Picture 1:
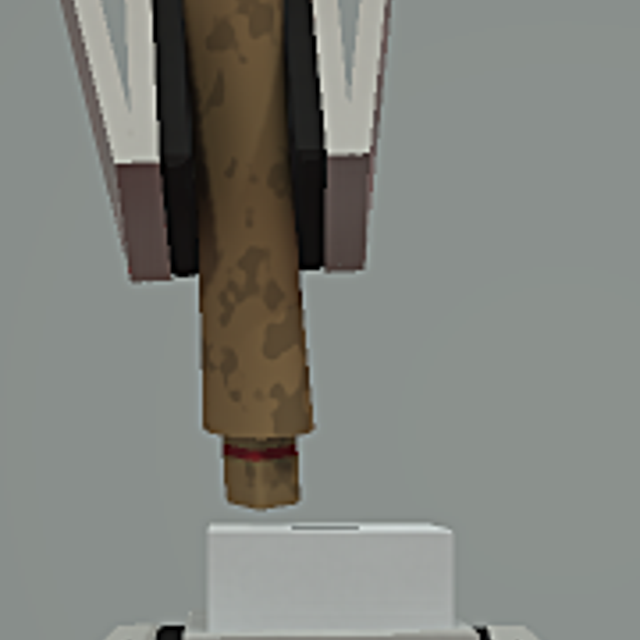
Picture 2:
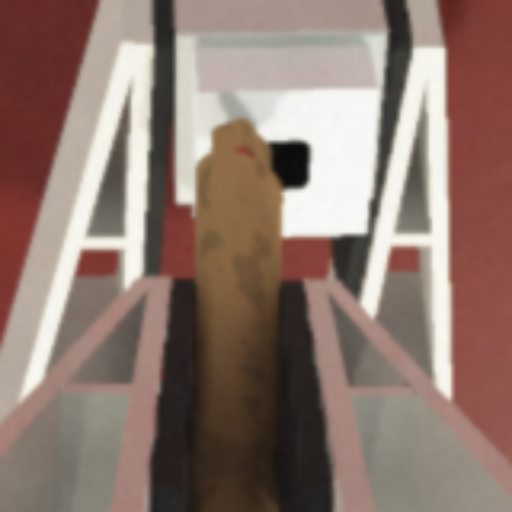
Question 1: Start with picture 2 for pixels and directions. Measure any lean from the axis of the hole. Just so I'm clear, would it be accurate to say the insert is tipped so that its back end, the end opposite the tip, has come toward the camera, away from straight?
No
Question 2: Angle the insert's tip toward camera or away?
away
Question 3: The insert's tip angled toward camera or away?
toward
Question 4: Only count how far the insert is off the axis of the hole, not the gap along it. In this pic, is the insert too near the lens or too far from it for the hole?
Too near
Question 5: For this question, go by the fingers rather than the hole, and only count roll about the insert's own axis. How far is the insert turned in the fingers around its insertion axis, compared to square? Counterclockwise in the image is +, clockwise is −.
30°
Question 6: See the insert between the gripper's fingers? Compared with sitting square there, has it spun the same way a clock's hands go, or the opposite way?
It has spun the opposite way to a clock's hands, by 30°.
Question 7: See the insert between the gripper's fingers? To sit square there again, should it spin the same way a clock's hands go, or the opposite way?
It should spin the same way as a clock's hands, by 30°.
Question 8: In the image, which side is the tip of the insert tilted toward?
Right
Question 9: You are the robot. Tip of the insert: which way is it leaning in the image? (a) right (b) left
a
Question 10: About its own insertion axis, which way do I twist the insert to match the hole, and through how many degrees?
Clockwise, through 30 degrees.
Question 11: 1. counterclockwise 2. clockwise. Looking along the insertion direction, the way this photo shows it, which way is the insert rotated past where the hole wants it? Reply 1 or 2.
1
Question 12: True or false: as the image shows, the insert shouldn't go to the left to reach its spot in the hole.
True
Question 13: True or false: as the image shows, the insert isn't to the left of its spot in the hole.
False
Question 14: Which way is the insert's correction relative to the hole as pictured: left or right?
Right
